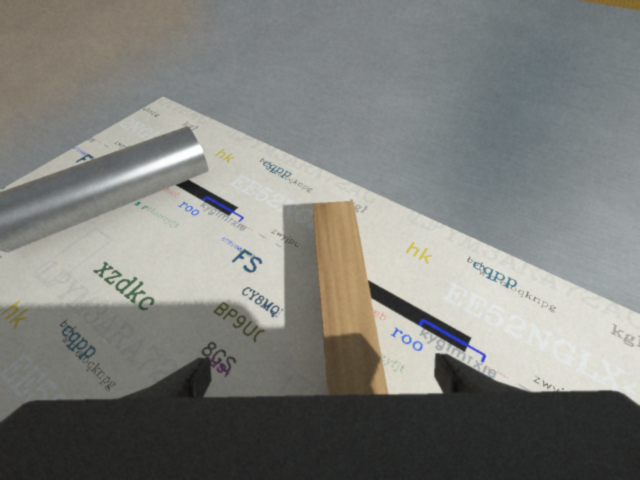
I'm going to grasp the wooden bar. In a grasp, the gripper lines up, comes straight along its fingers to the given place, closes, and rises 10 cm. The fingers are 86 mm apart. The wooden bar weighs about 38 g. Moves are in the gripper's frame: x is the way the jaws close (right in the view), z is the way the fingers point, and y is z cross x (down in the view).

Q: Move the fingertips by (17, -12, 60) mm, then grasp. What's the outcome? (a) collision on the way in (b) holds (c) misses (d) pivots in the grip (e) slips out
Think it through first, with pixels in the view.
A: Open fingertips: (273, 287) and (433, 284)
Their height above the table: 13 mm
Way in: clear.
The fingers overlap it by 16 mm from their tips.
Width at the pads: 25 mm
Once gripped, the pads press on it head-on.
Weight: about 38 g
Center of mass: (344, 300)
The pads can hold that.
Answer: b
